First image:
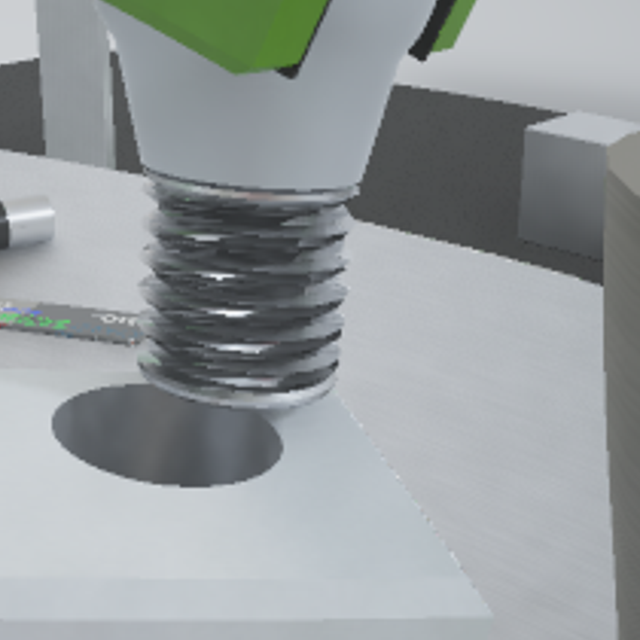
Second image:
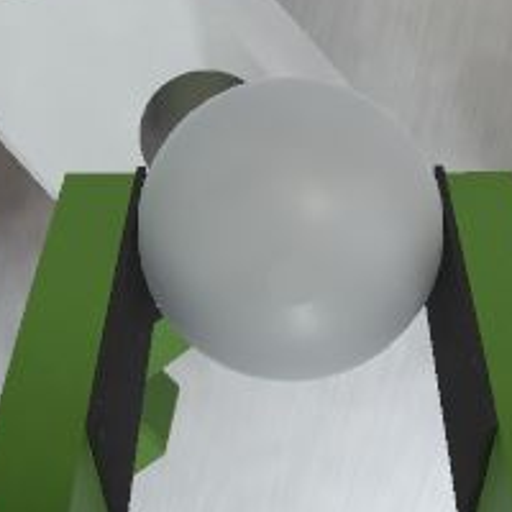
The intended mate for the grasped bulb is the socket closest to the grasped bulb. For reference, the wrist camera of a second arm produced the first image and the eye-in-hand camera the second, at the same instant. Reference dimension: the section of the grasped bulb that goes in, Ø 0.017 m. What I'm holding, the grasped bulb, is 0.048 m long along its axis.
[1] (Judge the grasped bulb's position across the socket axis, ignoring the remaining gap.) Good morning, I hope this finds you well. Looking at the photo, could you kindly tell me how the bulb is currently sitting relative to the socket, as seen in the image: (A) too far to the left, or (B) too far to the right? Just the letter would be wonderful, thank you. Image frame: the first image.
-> B
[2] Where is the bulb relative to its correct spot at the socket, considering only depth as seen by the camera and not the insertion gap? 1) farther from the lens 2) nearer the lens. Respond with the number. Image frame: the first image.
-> 1
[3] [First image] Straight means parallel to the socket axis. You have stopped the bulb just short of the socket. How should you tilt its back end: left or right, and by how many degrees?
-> Right, 3°
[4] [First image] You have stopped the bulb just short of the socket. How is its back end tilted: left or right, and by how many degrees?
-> Left, 3°
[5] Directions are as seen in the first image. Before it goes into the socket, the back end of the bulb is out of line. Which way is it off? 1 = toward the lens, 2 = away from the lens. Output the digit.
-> 2
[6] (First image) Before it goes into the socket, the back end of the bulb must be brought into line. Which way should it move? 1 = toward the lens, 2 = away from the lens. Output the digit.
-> 1
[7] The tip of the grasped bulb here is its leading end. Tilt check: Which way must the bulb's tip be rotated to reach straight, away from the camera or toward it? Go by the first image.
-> The tip must be rotated 2° away from the camera.
